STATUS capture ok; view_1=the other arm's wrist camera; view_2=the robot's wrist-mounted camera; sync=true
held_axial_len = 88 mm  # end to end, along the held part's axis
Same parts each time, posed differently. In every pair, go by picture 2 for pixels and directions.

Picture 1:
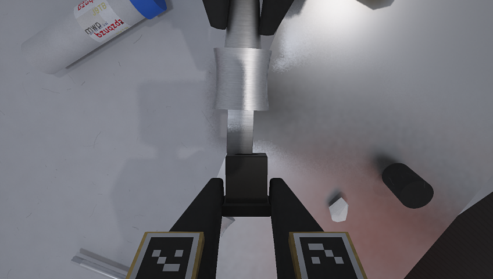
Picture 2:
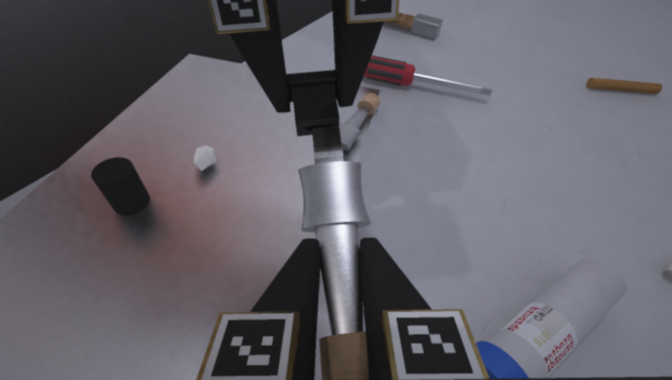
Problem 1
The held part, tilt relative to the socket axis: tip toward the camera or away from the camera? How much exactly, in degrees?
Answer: Away, 2.0°
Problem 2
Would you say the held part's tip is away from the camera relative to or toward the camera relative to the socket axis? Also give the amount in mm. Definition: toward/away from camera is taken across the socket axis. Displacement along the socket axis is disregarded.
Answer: Away, 1.0 mm
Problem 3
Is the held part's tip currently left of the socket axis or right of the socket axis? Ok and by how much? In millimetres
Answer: Right, 2.8 mm
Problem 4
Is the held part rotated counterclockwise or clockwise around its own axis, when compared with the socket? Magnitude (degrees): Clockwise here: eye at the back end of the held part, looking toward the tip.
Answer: Counterclockwise, 1.6°
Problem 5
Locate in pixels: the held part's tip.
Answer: [325, 129]
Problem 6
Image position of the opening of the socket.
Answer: [318, 127]
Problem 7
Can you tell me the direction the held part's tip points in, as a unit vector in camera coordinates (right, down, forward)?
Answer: [-0.10, -0.86, 0.49]
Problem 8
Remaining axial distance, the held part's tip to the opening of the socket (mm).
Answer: 0.4 mm

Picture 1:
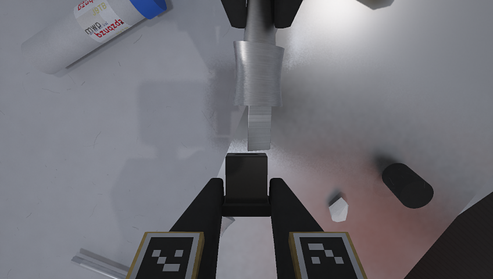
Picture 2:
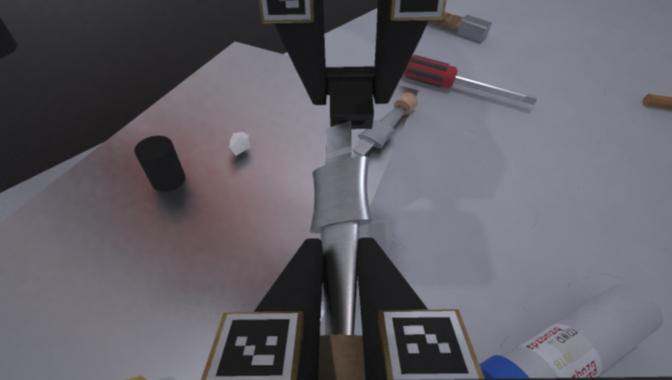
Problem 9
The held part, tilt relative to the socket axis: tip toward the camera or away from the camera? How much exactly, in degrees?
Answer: Away, 0.8°
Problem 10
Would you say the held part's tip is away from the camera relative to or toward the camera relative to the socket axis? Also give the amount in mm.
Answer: Toward, 0.4 mm
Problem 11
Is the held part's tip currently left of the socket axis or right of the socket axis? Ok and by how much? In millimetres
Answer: Left, 4.4 mm
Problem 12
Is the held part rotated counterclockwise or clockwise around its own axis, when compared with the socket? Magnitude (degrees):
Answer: Counterclockwise, 28.2°
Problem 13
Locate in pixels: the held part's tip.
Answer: [340, 126]
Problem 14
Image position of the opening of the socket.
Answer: [351, 122]
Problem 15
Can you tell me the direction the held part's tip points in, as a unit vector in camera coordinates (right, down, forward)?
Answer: [0.01, -0.88, 0.47]
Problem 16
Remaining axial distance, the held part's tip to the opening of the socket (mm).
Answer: 1.8 mm

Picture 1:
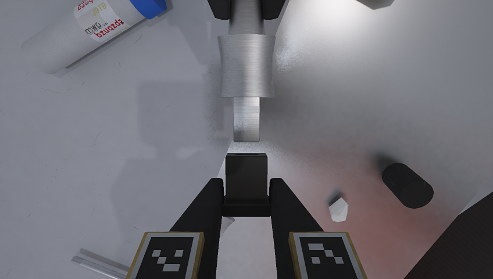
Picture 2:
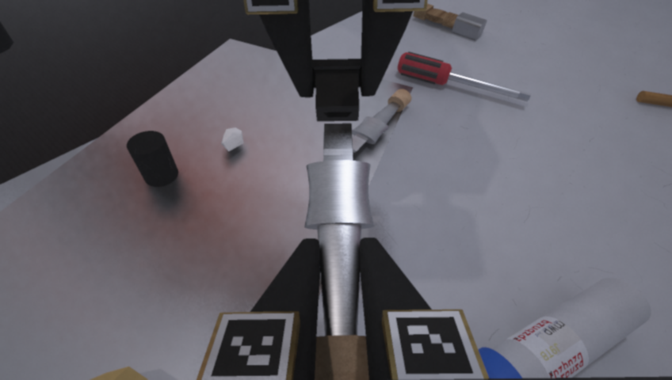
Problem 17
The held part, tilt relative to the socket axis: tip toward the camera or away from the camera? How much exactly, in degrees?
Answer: 0.0°
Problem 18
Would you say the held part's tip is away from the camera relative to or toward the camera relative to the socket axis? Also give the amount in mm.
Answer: 0.0 mm
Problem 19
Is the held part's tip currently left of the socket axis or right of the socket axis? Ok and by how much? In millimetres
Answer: 0.0 mm
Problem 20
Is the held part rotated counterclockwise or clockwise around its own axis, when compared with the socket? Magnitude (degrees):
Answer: 0.0°
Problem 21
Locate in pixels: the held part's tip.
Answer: [337, 125]
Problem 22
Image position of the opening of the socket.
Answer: [337, 114]
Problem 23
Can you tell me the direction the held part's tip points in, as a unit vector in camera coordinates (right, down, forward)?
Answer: [-0.01, -0.89, 0.46]
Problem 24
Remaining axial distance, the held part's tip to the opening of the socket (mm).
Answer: 5.2 mm
